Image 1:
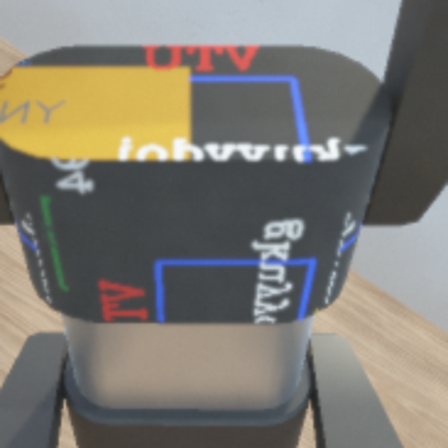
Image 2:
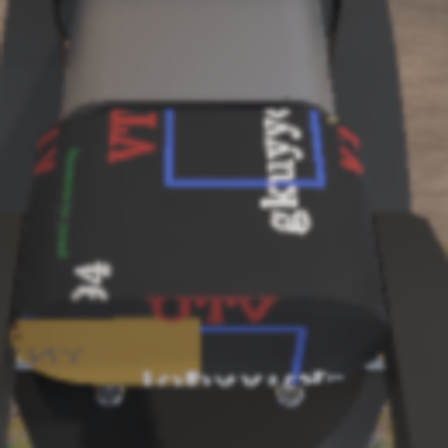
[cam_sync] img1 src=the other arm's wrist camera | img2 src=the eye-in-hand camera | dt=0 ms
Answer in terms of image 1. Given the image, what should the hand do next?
It's lined up and straight, so slide it straight on.
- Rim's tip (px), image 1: (187, 281)
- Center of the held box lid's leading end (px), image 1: (187, 262)
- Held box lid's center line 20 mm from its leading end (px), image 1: (188, 126)
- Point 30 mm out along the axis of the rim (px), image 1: (188, 68)
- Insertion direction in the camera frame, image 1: [0.01, 0.65, 0.76]
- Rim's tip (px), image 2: (197, 137)
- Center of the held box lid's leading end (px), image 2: (197, 160)
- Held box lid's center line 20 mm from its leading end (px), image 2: (198, 313)
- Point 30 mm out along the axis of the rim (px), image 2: (198, 371)
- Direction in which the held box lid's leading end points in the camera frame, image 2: [0.01, -0.77, 0.64]
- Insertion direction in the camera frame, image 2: [0.01, -0.77, 0.64]
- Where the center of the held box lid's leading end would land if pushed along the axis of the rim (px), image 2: (197, 137)
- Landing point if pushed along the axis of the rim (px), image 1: (187, 281)
